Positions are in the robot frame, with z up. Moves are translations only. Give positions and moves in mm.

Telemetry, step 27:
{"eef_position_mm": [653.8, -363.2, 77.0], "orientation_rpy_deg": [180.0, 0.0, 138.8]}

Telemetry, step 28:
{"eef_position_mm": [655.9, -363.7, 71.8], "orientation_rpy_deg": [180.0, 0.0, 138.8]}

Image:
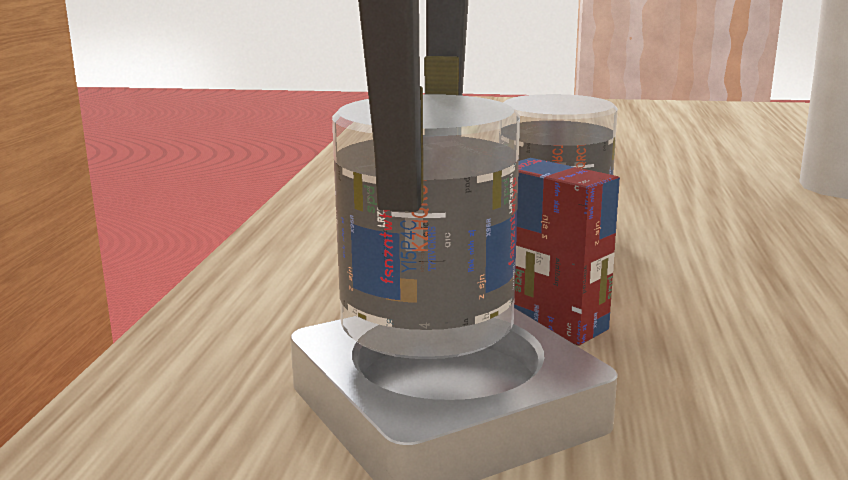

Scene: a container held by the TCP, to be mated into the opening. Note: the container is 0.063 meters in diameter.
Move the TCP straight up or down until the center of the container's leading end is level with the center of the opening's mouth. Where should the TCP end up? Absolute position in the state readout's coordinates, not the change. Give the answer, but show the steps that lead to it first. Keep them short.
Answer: Now at [655.9, -363.7, 71.8]
Move by [0.0, 0.0, -10.3]
x: 655.9 + 0.0 = 655.9
y: -363.7 + 0.0 = -363.7
z: 71.8 - 10.3 = 61.5
Answer: [655.9, -363.7, 61.5]
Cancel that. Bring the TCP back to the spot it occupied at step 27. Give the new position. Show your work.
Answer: Now at [655.9, -363.7, 71.8]
Move by [-2.1, 0.5, 5.2]
x: 655.9 - 2.1 = 653.8
y: -363.7 + 0.5 = -363.2
z: 71.8 + 5.2 = 77.0
Answer: [653.8, -363.2, 77.0]
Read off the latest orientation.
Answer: [180.0, 0.0, 138.8]
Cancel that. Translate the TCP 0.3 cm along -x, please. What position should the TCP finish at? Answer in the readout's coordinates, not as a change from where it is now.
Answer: [652.9, -363.7, 71.8]
